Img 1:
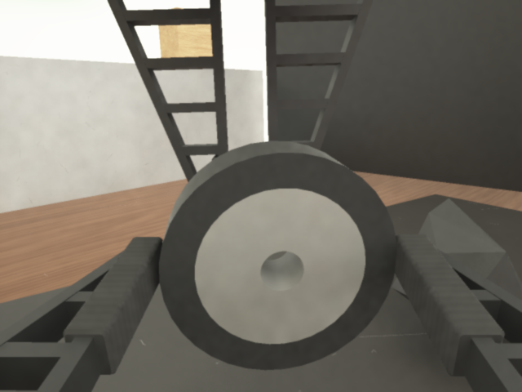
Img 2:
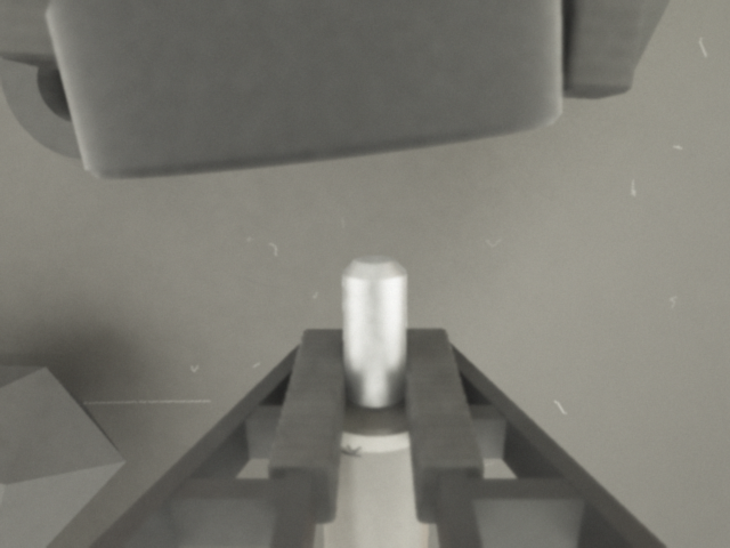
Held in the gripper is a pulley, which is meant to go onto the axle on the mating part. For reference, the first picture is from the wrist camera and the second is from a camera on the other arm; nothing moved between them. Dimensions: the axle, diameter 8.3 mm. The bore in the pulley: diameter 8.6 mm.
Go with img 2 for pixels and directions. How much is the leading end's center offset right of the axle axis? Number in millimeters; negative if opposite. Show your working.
Leading end at [328, 145], axle at [374, 259]
Gap along the axis ≈ 14.3 mm
Pushed straight on, it lands at [331, 275]
Its miss has a component of 42.9 px left
Scale that way ≈ 8.28 px/mm
Offset = 42.9 / 8.28 = 5.2 mm
=> -5.2

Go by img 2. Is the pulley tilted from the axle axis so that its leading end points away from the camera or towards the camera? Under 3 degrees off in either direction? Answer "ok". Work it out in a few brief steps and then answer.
If it were straight, the pulley would be seen about 89° from end-on
It's seen about 88° from end-on
Its tail end leans 89 - 88 = 1° towards the camera, so its leading end points away from the camera
=> ok

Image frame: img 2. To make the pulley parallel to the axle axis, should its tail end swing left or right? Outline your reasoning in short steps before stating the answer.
Leading end at [328, 145]
10 mm back along its center line: [315, 45]
If it were straight, that would be at [325, 45]
The difference has a component of 10.1 px left
At about 9.8 px/mm, that's 10.1 / 9.8 = 1.0 mm
Its tail end leans asin(1.0 / 10) = 6° that way, so its leading end points right
=> Right

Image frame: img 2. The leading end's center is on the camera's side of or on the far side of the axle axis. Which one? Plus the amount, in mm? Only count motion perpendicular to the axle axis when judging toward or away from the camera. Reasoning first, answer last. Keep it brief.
Img 2: leading end at [328, 145], axle at [374, 259]
Img 1: leading end at [271, 242], axle at [251, 246]
Let g be the gap along the axis, d the offset away from img 2's camera, and s the offset to the right in img 2
s ≈ -5.2 mm
In img 2 it looks 12.2 mm out along the axis: 0.98 g + 0.22 d + 0.01 s = 12.2
In img 1 it looks -0.6 mm out along the axis: 0.46 g + 0.89 d + 0.06 s = -0.6
Solving: g = 14.2 mm, d = -7.7 mm
=> Camera's side, 7.7 mm
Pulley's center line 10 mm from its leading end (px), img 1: [279, 263]
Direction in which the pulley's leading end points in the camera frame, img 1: [-0.13, -0.30, 0.94]
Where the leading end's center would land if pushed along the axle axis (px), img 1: [268, 218]

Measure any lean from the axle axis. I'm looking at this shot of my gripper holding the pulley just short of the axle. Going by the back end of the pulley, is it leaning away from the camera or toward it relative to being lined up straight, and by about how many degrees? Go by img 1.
Toward the camera, 2°

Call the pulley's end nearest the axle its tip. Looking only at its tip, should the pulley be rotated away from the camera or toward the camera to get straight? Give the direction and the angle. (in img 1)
Toward the camera, 2°

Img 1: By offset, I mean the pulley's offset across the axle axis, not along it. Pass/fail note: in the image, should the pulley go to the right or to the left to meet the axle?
To the left
